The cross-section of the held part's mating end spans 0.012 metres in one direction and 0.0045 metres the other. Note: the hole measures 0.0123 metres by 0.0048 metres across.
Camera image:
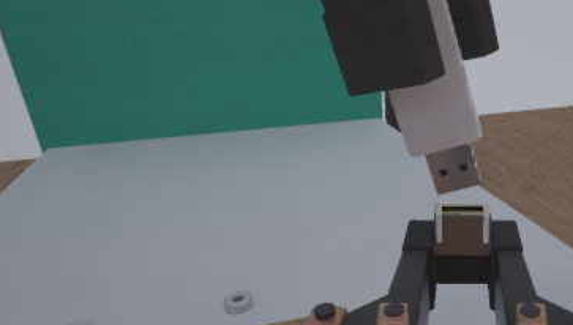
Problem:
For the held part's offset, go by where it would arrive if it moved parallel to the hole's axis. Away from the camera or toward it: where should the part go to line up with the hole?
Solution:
Away from it
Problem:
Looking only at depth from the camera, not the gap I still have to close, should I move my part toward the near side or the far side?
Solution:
Toward the far side.
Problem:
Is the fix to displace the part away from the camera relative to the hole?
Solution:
Yes
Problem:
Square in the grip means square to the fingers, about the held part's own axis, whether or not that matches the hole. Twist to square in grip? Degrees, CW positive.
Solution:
+31°
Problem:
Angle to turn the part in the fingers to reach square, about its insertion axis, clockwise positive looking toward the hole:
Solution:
+31°
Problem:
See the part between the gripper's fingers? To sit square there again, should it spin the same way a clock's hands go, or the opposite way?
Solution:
It should spin the same way as a clock's hands, by 31°.
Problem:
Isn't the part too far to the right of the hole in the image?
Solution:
No
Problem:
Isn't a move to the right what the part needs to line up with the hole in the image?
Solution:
Yes
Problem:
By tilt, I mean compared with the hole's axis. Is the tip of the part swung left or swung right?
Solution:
It's swung right.
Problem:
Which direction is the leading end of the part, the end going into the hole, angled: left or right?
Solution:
right
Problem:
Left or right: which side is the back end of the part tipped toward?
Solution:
Left
